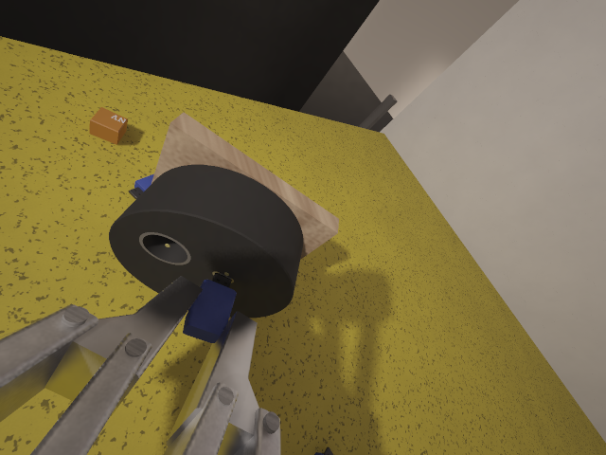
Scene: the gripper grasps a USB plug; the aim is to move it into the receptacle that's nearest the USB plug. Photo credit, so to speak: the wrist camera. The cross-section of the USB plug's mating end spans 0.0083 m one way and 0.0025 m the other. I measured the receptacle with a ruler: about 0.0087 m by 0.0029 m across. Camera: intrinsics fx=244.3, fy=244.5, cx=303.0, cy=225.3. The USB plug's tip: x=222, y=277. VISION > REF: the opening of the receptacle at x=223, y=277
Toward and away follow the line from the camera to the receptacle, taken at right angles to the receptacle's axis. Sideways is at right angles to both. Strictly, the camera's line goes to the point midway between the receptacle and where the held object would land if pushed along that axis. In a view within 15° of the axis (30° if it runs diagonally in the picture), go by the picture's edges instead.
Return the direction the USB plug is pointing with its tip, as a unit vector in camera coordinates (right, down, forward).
[0.01, -0.56, 0.83]
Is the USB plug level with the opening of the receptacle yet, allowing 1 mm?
Yes
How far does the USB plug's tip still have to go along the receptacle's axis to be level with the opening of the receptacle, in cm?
0.04 cm
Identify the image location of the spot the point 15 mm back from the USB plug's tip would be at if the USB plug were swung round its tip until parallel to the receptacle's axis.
x=209, y=308
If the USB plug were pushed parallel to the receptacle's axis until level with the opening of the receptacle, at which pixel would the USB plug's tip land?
x=223, y=277
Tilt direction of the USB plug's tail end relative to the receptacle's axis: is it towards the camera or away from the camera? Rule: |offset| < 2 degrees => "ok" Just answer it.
Towards
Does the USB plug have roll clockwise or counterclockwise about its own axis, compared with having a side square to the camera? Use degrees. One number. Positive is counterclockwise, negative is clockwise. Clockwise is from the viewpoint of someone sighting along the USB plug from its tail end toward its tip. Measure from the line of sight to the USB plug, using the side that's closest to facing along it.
-9
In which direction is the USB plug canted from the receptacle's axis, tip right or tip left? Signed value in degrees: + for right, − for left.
-2
